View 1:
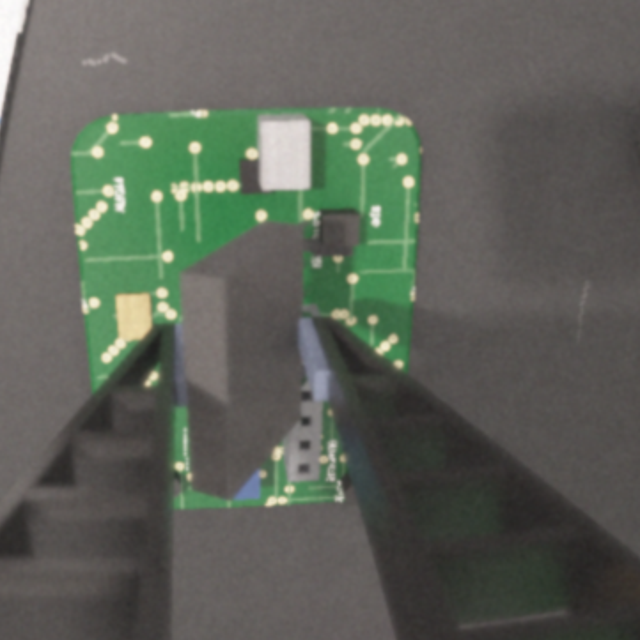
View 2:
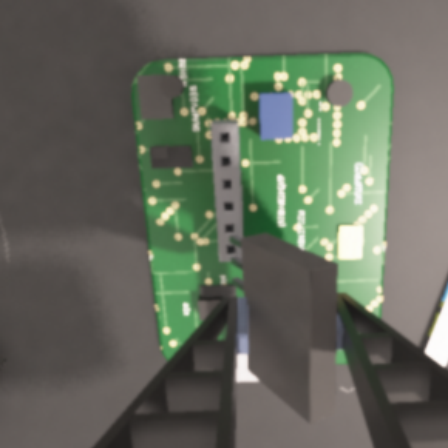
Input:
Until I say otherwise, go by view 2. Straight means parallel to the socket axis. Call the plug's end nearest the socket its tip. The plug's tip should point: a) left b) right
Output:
b

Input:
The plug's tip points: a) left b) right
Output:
a

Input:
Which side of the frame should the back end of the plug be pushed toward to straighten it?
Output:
Left

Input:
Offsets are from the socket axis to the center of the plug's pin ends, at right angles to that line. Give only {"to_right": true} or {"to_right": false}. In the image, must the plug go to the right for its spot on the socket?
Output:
{"to_right": false}

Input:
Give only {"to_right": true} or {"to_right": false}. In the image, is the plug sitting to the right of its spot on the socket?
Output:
{"to_right": true}

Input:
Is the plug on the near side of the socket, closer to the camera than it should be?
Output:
No

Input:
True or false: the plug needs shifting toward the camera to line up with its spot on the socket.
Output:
True

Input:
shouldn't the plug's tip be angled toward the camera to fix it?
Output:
yes

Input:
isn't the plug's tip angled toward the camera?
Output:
no
